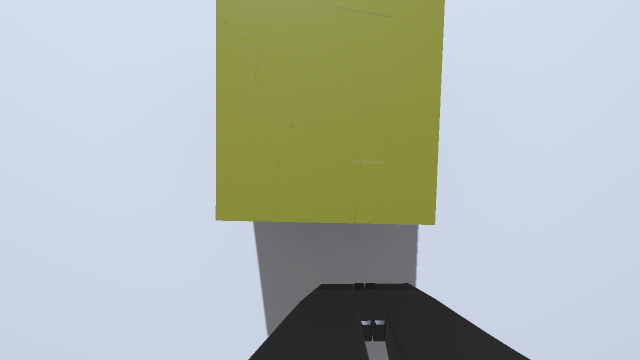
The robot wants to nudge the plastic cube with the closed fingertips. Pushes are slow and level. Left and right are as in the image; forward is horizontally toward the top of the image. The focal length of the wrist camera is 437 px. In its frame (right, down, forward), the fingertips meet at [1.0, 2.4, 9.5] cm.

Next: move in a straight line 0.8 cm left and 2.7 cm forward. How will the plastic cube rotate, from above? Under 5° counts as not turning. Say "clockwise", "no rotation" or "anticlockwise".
no rotation

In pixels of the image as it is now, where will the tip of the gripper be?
[329, 165]

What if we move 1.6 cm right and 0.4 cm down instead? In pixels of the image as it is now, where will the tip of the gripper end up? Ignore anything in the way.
[431, 284]
